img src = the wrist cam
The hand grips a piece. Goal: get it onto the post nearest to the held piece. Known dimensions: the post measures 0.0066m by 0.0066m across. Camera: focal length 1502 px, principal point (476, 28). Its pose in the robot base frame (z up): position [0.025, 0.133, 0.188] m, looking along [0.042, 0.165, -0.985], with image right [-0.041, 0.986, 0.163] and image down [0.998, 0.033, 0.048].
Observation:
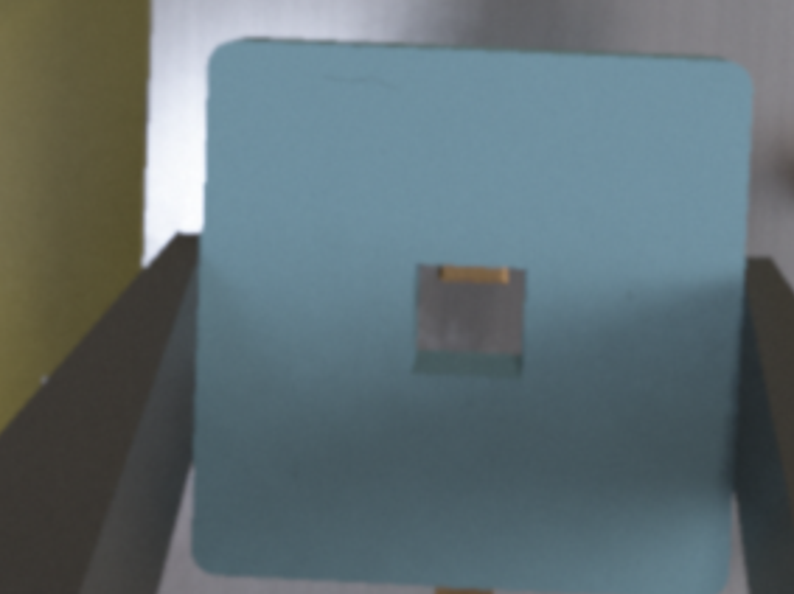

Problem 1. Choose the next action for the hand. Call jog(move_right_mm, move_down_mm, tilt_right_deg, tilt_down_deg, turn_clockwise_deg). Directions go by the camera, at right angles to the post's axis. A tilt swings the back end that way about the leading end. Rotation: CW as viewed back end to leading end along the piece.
jog(-0.5, -0.4, 0, 0, 0)
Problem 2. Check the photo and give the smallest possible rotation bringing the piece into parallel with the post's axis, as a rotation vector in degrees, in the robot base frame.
[0, 0, 0]
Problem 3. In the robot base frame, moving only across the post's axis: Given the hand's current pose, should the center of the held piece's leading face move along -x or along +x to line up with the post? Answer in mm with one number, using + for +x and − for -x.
-0.4
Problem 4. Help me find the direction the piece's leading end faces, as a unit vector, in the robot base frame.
[0.00, 0.19, -0.98]
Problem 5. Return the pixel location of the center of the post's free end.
(473, 248)
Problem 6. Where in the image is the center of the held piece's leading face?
(471, 300)
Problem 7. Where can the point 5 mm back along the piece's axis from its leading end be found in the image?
(469, 314)
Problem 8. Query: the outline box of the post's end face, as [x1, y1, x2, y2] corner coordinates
[443, 218, 503, 279]
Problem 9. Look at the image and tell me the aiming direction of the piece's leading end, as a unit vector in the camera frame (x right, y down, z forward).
[0.02, -0.04, 1.00]
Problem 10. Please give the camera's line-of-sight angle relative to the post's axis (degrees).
10.9°
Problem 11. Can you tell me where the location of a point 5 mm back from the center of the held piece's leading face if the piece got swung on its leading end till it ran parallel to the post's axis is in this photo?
(469, 314)
